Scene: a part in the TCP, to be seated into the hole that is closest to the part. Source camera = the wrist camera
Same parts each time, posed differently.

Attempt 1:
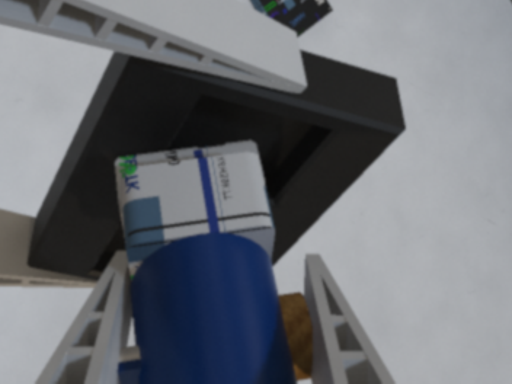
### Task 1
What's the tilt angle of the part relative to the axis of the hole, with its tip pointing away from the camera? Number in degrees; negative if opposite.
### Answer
-3.5
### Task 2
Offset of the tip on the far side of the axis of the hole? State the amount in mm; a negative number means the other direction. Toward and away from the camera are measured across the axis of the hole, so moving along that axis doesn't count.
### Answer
3.1
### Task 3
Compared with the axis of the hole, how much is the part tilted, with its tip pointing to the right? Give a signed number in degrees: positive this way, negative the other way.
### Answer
-9.7
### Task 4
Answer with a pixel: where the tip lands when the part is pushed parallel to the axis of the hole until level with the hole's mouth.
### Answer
(187, 161)

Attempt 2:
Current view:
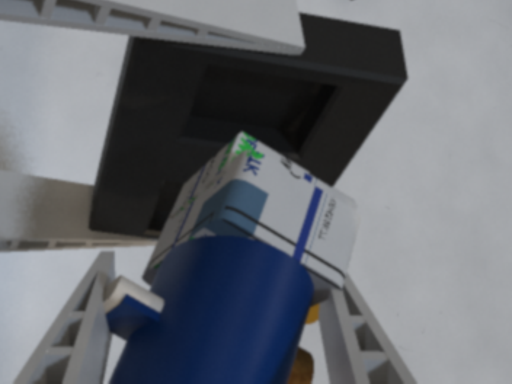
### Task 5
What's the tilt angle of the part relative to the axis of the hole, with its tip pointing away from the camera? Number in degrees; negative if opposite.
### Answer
2.8
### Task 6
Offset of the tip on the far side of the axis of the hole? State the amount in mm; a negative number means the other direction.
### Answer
-1.0
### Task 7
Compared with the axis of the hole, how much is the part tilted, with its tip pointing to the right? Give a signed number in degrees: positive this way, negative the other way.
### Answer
18.6
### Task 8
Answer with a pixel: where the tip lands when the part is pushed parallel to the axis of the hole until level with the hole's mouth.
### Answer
(266, 112)
